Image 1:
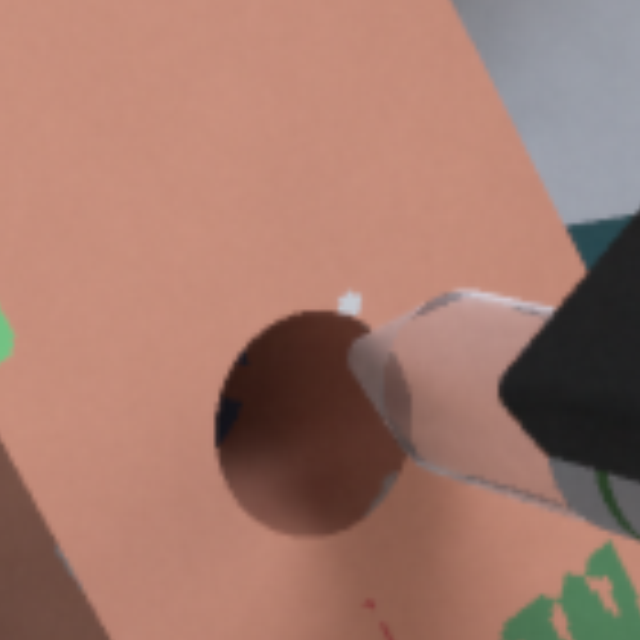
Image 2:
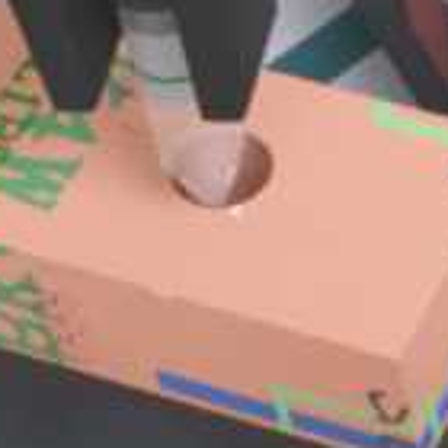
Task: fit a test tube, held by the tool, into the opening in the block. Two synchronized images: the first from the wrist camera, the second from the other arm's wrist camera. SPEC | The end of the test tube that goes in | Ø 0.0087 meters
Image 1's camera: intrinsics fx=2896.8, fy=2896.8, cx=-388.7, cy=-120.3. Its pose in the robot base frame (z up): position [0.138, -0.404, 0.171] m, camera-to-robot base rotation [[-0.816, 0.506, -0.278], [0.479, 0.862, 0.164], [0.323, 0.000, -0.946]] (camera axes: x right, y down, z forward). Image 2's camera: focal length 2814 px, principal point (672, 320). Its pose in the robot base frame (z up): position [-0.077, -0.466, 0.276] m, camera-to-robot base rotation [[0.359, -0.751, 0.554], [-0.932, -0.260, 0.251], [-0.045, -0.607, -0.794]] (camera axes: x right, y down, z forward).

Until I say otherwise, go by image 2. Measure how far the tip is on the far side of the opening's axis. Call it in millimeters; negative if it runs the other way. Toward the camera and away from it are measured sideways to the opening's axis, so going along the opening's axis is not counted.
-4.0
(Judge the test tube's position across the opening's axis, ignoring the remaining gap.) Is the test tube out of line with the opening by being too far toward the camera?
Yes
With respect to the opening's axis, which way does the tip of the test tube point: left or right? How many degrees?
0°
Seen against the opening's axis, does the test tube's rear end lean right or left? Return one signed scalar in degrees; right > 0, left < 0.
0
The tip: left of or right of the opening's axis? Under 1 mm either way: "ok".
Left
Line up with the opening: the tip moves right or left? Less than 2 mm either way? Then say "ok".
ok
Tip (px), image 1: (367, 357)
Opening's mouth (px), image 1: (314, 424)
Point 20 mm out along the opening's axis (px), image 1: (577, 508)
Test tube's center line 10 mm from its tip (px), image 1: (492, 391)
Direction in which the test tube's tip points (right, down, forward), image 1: [-0.32, 0.00, 0.95]
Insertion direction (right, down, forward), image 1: [-0.32, 0.00, 0.95]
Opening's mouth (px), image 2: (222, 169)
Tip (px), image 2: (215, 198)
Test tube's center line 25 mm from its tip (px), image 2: (171, 36)
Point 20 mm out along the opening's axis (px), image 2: (188, 40)
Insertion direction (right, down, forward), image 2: [0.04, 0.61, 0.79]
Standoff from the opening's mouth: 0.1 mm
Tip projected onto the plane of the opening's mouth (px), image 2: (215, 199)
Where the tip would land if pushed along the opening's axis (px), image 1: (365, 356)
